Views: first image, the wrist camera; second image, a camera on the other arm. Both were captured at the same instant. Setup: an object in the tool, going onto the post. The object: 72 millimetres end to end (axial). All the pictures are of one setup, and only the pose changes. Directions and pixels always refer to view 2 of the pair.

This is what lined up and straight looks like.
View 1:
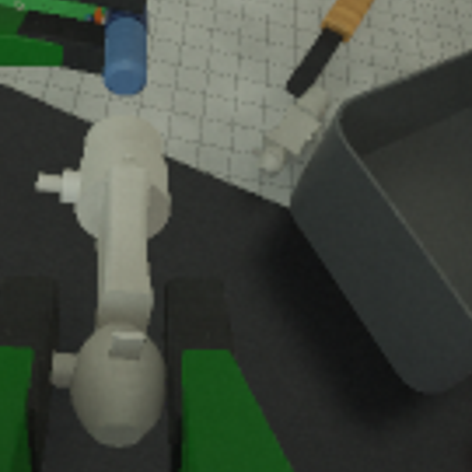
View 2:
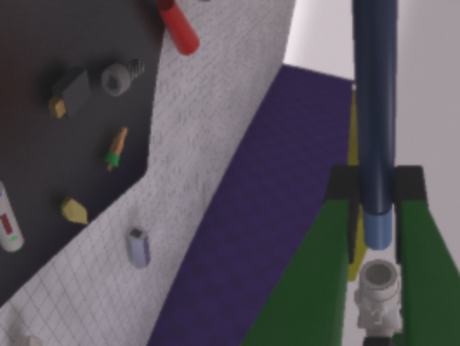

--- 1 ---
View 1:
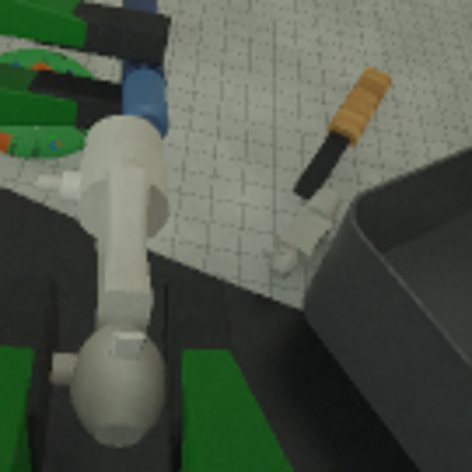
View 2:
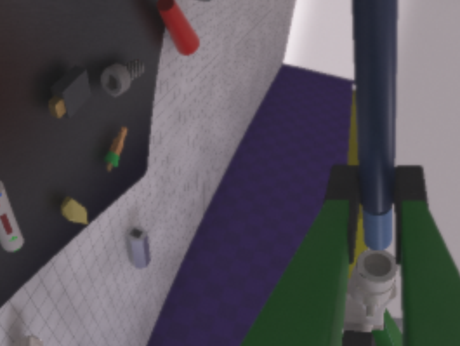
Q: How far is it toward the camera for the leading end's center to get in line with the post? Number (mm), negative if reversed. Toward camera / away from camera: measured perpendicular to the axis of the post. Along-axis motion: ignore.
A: -5
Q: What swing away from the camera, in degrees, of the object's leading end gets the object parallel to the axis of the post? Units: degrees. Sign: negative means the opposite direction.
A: 1
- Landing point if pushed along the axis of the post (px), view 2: (377, 252)

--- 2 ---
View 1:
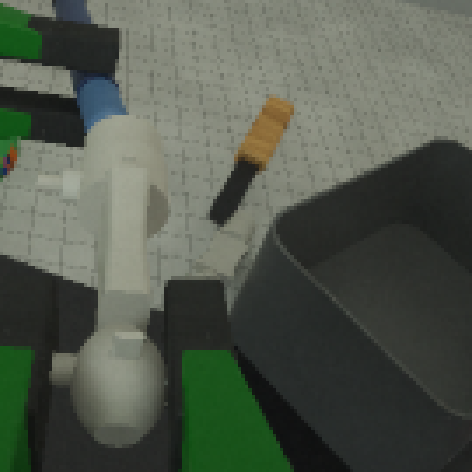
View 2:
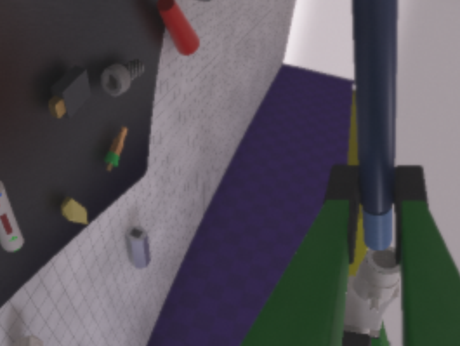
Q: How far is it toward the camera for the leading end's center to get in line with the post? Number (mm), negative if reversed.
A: 1
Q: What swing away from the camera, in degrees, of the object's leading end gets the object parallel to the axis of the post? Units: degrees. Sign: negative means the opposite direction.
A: -7
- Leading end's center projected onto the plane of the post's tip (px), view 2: (385, 240)

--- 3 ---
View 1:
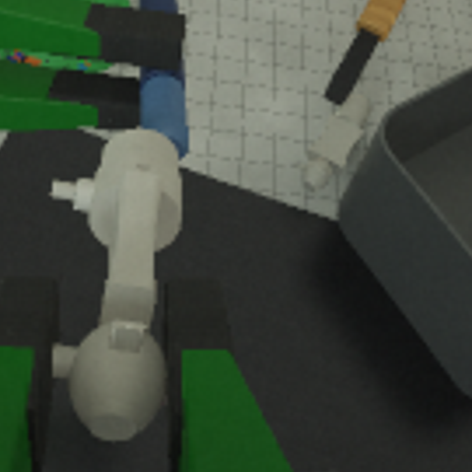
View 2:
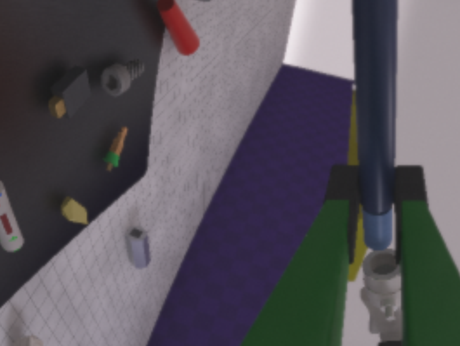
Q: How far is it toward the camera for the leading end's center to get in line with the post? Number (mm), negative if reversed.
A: -6
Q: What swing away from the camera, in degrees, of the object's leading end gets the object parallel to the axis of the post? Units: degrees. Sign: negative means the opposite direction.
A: -4
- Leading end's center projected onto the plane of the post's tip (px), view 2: (383, 254)
